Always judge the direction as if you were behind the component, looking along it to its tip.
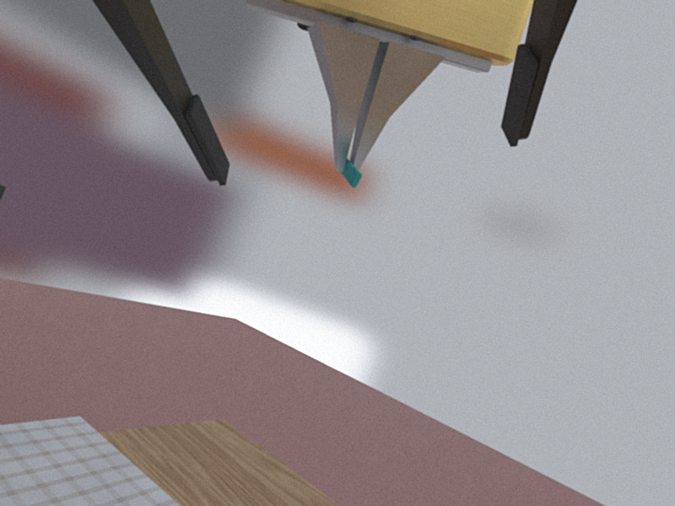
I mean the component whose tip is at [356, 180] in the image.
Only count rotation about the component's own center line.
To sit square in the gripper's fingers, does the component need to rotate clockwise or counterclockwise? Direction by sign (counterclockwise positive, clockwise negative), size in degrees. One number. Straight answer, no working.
-15
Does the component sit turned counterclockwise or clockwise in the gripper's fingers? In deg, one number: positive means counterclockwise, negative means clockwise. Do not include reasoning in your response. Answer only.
15
